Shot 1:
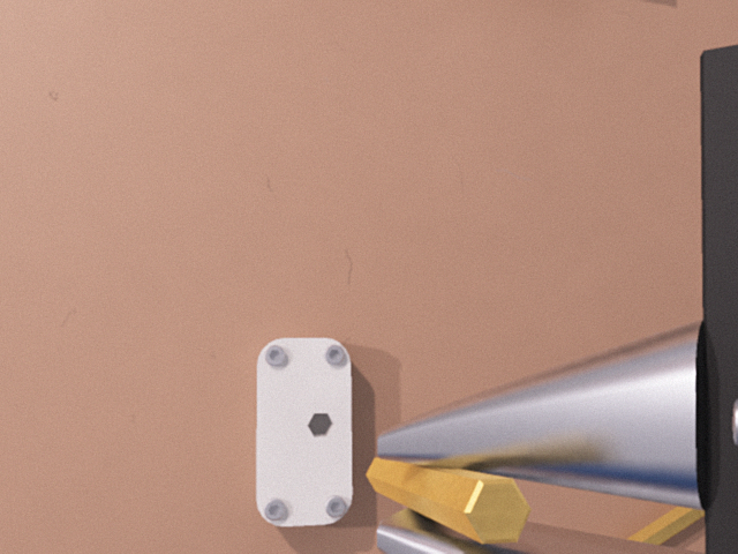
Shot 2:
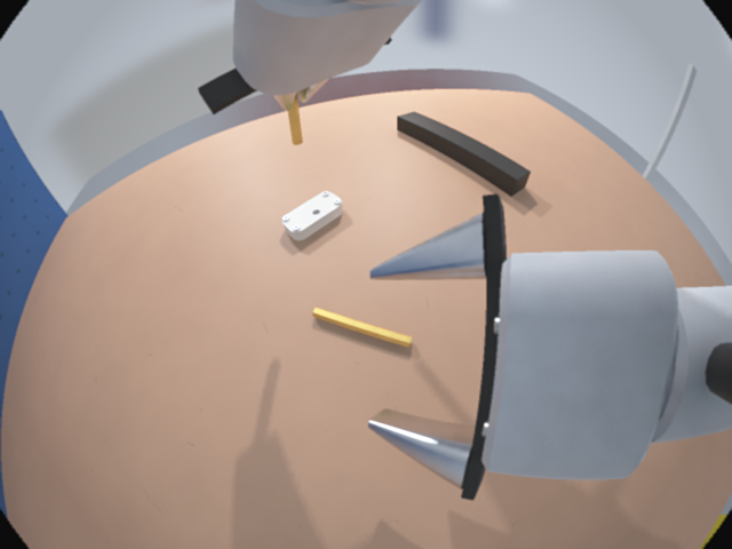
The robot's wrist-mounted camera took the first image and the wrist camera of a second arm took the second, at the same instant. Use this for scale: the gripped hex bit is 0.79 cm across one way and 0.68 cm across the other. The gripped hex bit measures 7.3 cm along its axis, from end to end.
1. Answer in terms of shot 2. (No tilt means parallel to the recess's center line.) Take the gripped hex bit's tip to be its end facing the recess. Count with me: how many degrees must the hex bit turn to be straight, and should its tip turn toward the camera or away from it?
2 degrees, away from the camera.
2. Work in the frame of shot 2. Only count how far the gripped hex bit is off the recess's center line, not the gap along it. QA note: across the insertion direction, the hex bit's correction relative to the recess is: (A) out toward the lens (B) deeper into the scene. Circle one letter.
B
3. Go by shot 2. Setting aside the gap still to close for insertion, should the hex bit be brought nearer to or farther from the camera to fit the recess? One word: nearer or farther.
farther
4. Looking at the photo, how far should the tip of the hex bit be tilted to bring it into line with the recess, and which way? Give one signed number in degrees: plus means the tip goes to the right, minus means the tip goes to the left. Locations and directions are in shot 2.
5°
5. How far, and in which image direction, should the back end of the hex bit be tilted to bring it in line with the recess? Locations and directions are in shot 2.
5° to the left
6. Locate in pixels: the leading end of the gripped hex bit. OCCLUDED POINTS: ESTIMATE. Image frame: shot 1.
(383, 474)
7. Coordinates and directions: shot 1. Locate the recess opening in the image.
(320, 425)
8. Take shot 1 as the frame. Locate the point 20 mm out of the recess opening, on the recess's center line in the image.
(327, 431)
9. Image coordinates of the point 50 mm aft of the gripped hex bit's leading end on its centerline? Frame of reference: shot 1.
(445, 493)
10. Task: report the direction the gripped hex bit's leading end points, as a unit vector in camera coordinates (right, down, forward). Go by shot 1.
[-0.15, 0.21, 0.96]
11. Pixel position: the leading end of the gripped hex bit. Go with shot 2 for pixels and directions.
(297, 143)
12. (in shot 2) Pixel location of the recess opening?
(316, 212)
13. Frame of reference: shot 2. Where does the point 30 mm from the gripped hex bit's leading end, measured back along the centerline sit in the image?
(292, 106)
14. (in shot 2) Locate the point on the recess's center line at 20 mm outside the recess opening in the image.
(311, 195)
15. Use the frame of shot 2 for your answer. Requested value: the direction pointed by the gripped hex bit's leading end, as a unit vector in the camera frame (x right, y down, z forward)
[0.00, 0.63, 0.78]
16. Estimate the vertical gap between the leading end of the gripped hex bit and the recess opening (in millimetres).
77.1 mm
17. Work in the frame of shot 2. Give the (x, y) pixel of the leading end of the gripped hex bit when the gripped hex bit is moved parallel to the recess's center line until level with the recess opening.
(317, 217)
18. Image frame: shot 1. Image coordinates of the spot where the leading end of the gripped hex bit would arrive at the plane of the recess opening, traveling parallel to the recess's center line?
(341, 435)
